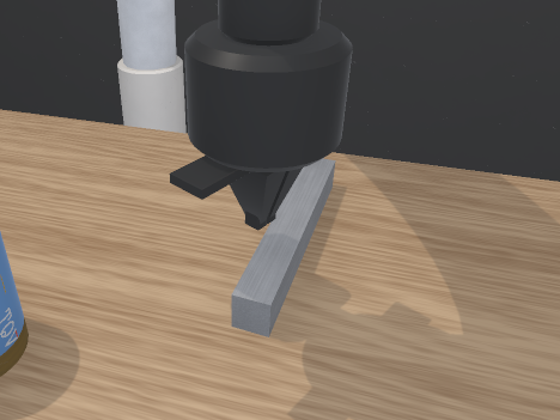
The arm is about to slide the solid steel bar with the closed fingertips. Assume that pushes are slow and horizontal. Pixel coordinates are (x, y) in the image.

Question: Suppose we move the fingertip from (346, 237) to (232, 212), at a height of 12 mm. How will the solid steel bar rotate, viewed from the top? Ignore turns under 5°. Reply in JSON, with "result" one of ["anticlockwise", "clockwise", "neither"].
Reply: {"result": "anticlockwise"}
